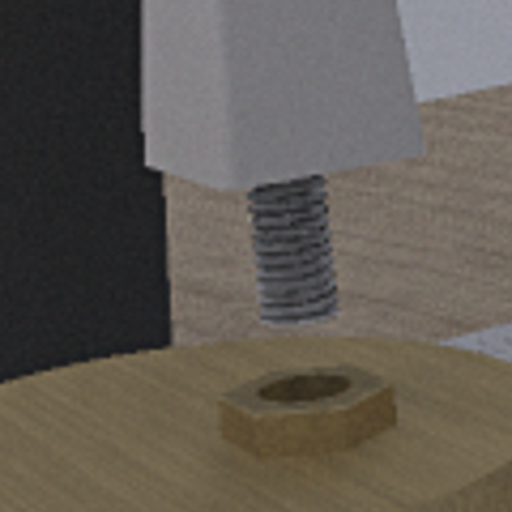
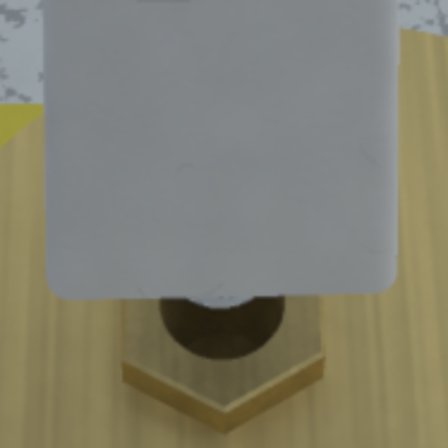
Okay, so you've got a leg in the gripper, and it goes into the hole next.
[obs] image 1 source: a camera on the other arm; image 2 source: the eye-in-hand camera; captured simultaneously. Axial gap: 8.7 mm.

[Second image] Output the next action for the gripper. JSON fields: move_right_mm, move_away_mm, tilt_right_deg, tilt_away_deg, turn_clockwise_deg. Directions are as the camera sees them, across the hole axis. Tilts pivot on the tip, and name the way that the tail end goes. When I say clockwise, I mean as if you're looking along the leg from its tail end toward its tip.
{"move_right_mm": 0.2, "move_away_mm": 0.0, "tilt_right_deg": 0, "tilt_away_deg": 0, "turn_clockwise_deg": 0}
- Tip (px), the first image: (299, 318)
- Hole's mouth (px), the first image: (305, 388)
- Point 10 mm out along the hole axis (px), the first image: (296, 307)
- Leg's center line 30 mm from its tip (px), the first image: (274, 71)
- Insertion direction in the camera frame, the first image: [0.08, 0.98, 0.16]
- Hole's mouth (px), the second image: (222, 301)
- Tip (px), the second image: (219, 258)
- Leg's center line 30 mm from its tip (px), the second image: (219, 70)
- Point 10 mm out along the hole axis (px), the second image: (222, 251)
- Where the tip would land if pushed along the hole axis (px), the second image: (219, 301)
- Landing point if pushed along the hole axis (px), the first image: (306, 387)
